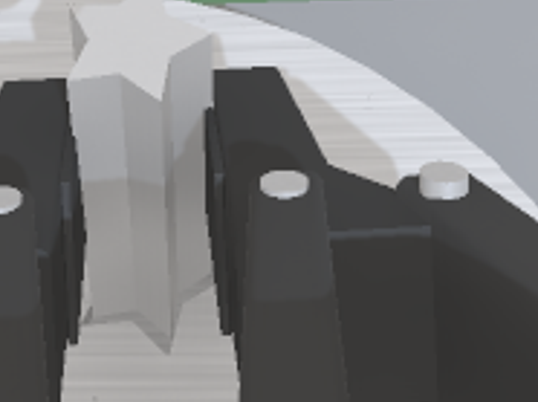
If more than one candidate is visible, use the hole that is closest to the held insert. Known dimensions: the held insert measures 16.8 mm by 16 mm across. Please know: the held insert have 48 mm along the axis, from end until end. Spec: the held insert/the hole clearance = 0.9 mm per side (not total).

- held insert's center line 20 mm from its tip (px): (141, 186)
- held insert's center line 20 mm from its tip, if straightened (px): (127, 187)
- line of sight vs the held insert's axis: 29.1°
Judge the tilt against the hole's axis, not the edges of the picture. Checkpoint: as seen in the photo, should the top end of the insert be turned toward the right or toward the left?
left
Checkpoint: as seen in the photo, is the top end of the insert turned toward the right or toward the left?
right
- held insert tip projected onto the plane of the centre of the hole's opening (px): (148, 278)
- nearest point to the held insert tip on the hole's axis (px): (147, 274)
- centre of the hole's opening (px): (148, 278)
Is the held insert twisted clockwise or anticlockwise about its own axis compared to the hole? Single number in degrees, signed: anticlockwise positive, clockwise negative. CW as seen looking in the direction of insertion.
5.8
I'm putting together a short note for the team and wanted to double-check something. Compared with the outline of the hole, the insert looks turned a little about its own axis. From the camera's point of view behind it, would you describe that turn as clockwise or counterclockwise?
Counterclockwise
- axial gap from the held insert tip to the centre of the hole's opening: 0.9 mm
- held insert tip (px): (147, 274)
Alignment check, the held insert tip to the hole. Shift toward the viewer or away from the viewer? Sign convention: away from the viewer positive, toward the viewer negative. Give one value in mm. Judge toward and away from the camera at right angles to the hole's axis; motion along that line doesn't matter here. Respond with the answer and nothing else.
0.0
